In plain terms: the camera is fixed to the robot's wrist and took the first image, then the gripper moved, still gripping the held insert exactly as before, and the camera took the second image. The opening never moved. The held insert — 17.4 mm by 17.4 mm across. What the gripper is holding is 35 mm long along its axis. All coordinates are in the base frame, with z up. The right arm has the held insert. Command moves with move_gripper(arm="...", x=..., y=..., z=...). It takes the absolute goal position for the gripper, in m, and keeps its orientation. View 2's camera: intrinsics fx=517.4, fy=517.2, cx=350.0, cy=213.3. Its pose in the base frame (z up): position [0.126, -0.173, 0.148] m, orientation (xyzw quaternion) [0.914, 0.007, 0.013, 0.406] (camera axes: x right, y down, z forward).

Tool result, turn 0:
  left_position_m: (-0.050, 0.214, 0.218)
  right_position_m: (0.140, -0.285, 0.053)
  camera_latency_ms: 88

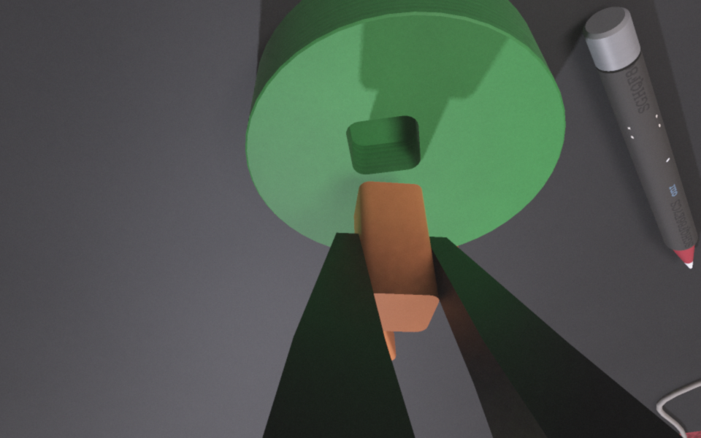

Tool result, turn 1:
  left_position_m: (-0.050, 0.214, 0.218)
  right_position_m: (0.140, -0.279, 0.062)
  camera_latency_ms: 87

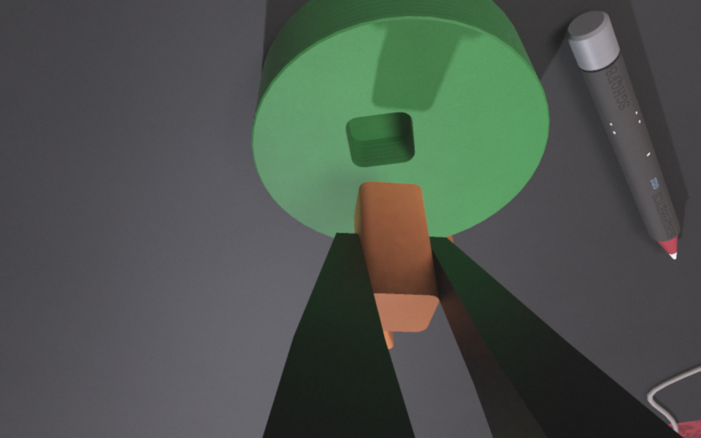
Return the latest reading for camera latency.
87 ms
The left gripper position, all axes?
(-0.050, 0.214, 0.218)
